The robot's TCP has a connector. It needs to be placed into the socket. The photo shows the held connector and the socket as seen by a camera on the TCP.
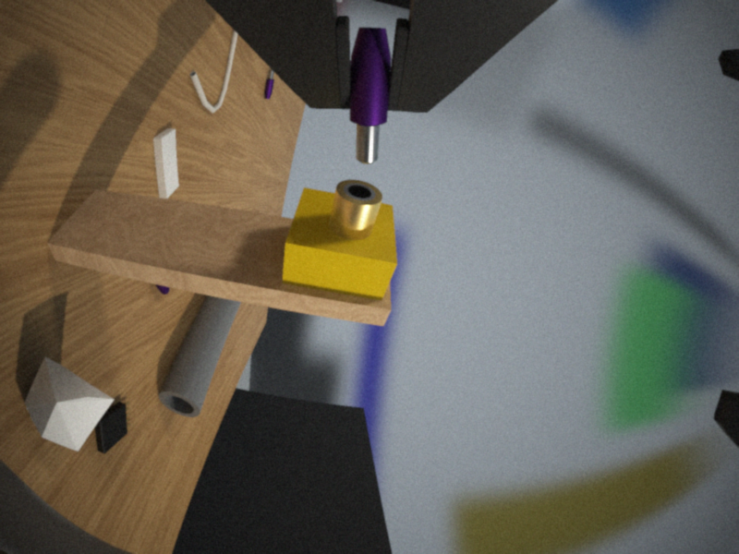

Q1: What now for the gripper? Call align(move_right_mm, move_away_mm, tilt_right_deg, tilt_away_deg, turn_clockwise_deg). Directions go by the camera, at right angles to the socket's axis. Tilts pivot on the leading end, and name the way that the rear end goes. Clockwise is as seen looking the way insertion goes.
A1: align(0.3, -4.3, 12, 0, 0)

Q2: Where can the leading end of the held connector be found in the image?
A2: (366, 160)

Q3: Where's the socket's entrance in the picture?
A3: (359, 191)

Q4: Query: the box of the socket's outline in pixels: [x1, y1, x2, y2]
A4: [347, 185, 371, 198]

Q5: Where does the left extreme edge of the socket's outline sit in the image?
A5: (347, 188)

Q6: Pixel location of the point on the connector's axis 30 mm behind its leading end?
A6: (371, 41)

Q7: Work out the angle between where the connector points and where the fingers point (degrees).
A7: 33.6°

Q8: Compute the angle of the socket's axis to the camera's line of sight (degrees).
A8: 59.9°

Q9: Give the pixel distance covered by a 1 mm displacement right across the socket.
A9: 4.0

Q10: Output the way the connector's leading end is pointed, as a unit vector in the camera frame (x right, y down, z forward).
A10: [-0.04, 0.70, 0.71]
